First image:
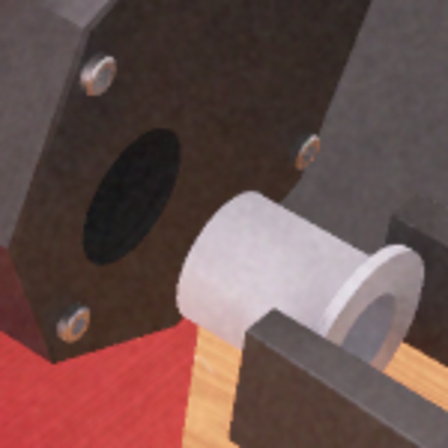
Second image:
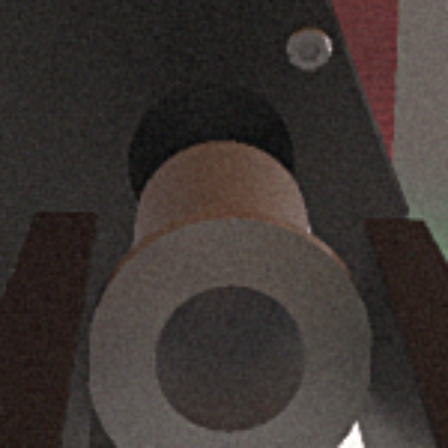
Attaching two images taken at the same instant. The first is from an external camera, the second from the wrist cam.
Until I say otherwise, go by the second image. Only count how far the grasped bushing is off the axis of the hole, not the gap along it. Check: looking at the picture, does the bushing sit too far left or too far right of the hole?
Too far right
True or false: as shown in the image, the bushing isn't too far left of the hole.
True
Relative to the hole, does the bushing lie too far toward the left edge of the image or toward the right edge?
It lies too far toward the right edge.
